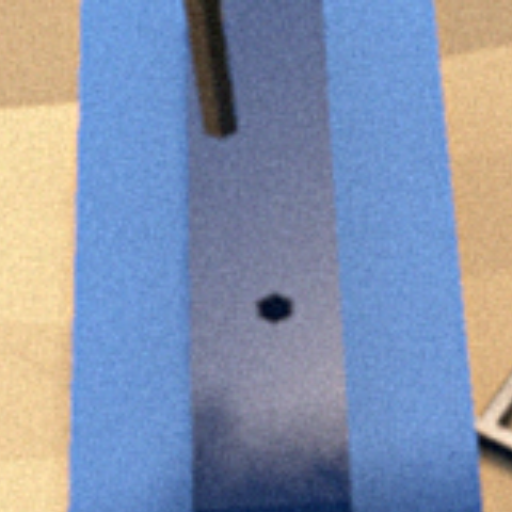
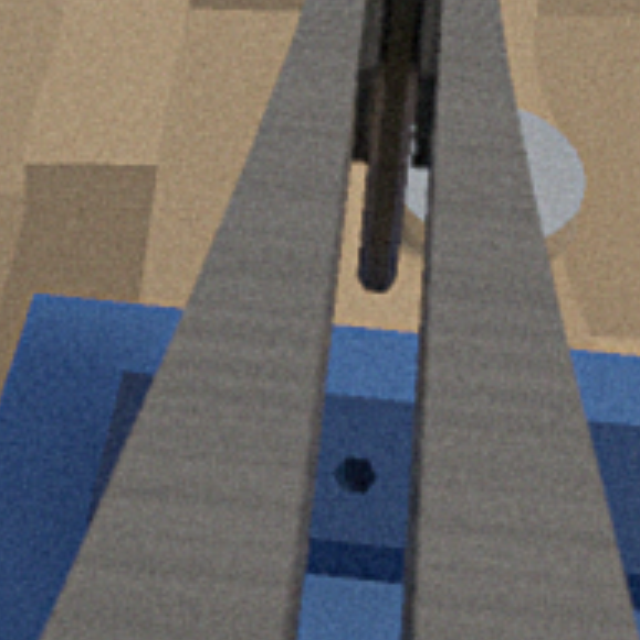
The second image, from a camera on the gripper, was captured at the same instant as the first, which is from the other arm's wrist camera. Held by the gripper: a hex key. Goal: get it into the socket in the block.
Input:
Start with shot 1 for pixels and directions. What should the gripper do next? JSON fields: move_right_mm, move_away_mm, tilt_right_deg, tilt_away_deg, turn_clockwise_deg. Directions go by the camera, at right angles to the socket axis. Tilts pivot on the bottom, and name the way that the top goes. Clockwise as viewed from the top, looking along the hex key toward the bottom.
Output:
{"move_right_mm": 3.4, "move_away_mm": -0.7, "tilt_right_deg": 1, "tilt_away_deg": -1, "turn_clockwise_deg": 0}
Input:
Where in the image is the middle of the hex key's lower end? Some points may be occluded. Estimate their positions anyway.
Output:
[221, 127]
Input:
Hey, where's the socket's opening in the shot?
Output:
[274, 308]
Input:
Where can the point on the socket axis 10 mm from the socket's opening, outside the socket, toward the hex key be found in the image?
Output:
[268, 245]
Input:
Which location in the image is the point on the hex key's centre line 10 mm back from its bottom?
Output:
[209, 46]
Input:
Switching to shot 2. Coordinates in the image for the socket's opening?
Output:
[355, 475]
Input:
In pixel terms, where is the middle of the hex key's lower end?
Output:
[376, 280]
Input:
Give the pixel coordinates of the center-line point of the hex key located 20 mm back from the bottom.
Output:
[391, 129]
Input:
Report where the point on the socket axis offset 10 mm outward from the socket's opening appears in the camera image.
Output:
[360, 415]
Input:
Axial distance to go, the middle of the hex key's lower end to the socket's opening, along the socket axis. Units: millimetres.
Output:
26 mm
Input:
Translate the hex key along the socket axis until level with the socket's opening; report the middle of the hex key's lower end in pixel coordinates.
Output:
[362, 446]
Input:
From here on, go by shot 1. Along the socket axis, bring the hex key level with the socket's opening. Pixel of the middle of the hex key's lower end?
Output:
[243, 306]
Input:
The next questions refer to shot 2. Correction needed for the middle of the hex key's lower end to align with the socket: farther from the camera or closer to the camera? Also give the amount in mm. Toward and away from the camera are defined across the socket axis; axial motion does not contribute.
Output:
3 mm closer
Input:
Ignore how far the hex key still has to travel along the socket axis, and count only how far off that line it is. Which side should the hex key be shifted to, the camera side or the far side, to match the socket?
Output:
The camera side, 3 mm.
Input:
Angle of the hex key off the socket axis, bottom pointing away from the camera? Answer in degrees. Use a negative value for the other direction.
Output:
-1
